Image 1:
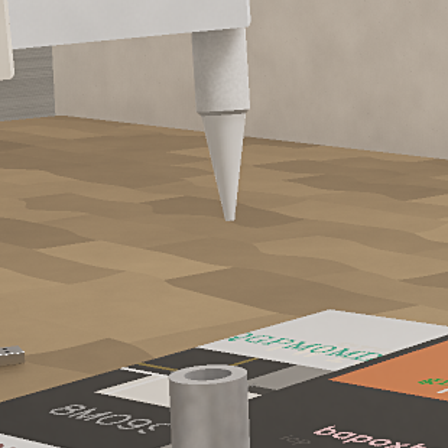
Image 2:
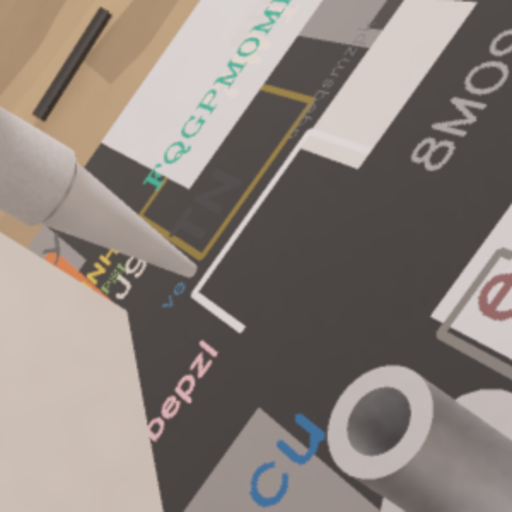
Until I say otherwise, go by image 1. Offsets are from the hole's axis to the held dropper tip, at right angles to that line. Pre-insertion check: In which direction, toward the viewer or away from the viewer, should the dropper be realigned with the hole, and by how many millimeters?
Toward the viewer, 2.7 mm

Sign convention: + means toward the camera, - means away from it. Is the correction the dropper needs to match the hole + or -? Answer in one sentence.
The correction is +.

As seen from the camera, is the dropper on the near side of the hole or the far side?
far

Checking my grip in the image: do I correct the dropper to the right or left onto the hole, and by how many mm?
Left, 6.6 mm

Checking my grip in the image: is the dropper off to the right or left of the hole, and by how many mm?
Right, 6.6 mm

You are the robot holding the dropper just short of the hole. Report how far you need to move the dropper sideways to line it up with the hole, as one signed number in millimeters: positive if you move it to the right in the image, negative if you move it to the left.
-6.6 mm

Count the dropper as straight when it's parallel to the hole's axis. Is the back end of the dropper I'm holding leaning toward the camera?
No.

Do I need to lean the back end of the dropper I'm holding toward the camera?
Yes.

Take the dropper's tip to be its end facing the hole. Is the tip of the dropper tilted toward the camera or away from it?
toward
